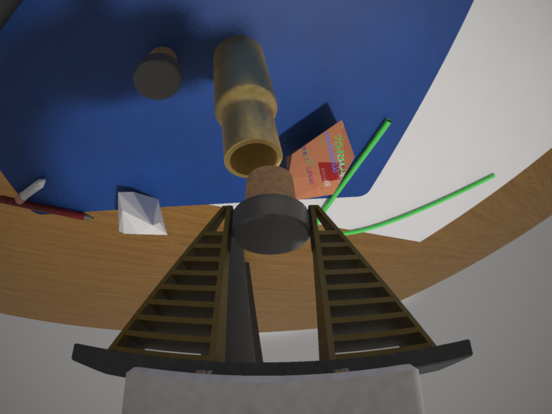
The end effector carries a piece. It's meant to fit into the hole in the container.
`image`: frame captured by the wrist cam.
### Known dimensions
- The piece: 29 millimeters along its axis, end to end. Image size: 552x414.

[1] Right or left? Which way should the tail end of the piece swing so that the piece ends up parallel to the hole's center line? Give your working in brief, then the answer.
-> Leading end at x=269, y=181
20 mm back along its center line: x=270, y=218
If it were straight, that would be at x=276, y=218
The difference has a component of 6.1 px left
At about 2.41 px/mm, that's 6.1 / 2.41 = 2.5 mm
Its tail end leans asin(2.5 / 20) = 7° that way, so its leading end points right
Final answer: right
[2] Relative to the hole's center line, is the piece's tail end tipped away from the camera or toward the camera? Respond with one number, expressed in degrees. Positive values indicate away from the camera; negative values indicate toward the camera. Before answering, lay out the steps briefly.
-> Leading end at x=269, y=181
20 mm back along its center line: x=270, y=218
If it were straight, that would be at x=276, y=218
The difference has a component of 1.4 px toward the camera
At about 1.21 px/mm, that's 1.4 / 1.21 = 1.2 mm
Its tail end leans asin(1.2 / 20) = 3° that way, so its leading end points away from the camera
Final answer: -3
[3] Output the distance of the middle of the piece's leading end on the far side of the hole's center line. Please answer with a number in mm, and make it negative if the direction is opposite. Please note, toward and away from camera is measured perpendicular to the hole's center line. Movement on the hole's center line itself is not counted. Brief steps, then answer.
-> Leading end at x=269, y=181, hole at x=253, y=160
Gap along the axis ≈ 12.9 mm
Pushed straight in, it lands at x=265, y=160
Its miss has a component of 2.0 px away from the camera
Scale that way ≈ 1.38 px/mm
Offset = 2.0 / 1.38 = 1.4 mm
Final answer: 1.4
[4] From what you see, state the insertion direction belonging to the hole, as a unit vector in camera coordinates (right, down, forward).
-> [-0.15, -0.84, 0.53]
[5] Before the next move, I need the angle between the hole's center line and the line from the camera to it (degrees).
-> 48
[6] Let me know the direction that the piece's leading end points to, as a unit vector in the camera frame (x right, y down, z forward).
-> [-0.02, -0.82, 0.57]
